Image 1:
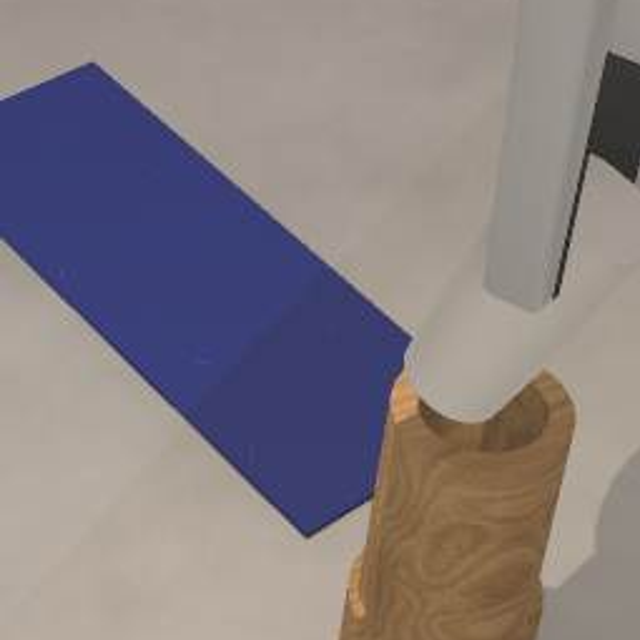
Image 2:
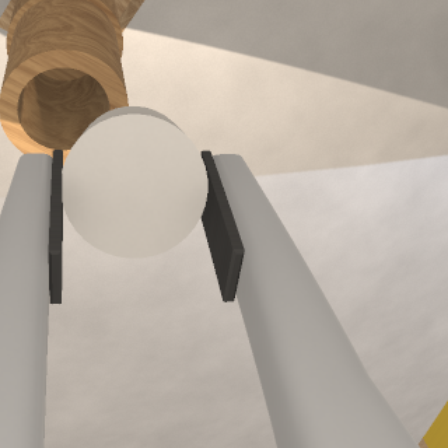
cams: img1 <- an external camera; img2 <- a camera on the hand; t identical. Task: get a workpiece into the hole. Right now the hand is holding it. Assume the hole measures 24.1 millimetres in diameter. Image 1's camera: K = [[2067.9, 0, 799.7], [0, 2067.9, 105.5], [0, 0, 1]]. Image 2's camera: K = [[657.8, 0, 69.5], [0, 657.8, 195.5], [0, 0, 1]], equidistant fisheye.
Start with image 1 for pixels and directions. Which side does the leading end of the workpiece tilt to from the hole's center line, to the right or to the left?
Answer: left

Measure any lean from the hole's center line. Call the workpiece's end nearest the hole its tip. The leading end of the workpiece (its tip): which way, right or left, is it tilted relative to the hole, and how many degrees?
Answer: Left, 22°

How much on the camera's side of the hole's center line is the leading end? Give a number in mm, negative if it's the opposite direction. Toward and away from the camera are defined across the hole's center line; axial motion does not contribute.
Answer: 15

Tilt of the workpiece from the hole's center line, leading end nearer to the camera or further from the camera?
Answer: further

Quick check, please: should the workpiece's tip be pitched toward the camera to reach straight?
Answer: Yes
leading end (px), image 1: (453, 378)
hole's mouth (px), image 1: (484, 407)
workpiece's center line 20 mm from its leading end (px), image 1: (512, 305)
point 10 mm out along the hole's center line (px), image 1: (492, 365)
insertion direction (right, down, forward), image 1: [-0.23, 0.83, 0.51]
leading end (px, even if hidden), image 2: (131, 147)
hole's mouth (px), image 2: (63, 110)
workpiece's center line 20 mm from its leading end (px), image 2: (132, 161)
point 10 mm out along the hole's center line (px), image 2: (63, 128)
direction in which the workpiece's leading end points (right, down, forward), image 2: [0.08, -0.22, 0.97]
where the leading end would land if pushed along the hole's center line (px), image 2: (126, 112)
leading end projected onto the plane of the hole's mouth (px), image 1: (438, 457)

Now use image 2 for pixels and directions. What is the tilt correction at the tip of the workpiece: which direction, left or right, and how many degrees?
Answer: Left, 3°
